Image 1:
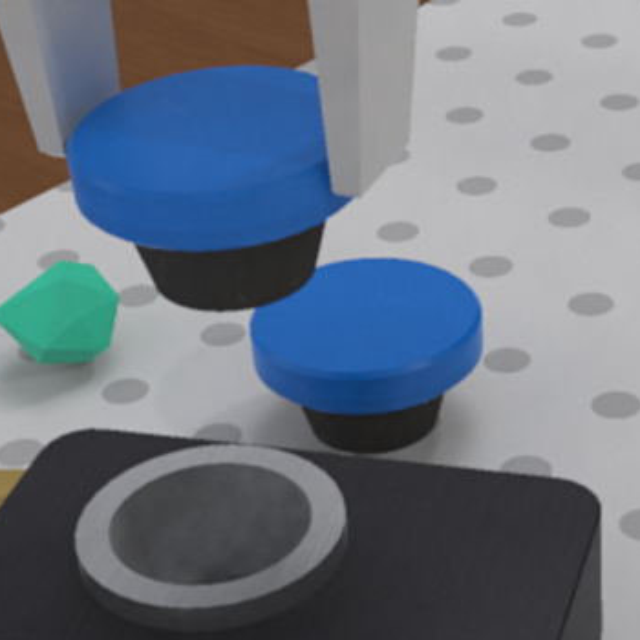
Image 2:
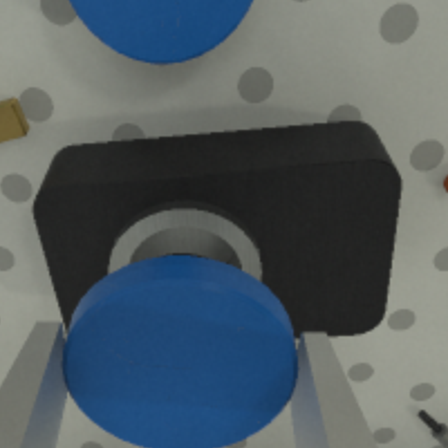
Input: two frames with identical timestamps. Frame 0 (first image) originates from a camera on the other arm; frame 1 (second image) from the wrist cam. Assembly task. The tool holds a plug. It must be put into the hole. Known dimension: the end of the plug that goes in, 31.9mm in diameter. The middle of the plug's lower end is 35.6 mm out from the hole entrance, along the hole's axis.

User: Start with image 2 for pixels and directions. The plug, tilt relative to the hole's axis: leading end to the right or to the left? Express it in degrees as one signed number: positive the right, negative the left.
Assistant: 0
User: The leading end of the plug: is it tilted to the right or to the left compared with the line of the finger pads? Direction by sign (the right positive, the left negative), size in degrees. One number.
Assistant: 0
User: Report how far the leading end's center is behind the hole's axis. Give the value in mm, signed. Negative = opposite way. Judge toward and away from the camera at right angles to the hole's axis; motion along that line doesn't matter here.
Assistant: -18
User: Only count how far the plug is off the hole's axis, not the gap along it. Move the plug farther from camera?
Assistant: Yes
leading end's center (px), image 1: [235, 270]
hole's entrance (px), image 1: [210, 521]
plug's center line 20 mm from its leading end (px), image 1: [219, 152]
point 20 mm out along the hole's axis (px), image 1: [194, 416]
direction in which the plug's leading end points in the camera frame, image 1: [0.08, 0.81, 0.58]
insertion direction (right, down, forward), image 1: [0.08, 0.81, 0.58]
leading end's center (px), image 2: [182, 302]
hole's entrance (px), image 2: [184, 277]
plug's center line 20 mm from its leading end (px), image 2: [180, 363]
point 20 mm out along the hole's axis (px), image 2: [183, 321]
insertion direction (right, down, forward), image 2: [0.02, -0.63, 0.78]
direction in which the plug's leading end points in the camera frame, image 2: [0.02, -0.63, 0.78]
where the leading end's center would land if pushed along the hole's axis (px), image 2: [186, 220]
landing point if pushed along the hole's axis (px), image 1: [259, 459]
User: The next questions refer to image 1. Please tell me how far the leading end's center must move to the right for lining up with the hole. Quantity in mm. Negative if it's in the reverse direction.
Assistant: -9
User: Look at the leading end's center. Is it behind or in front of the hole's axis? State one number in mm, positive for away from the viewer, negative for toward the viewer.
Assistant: +15
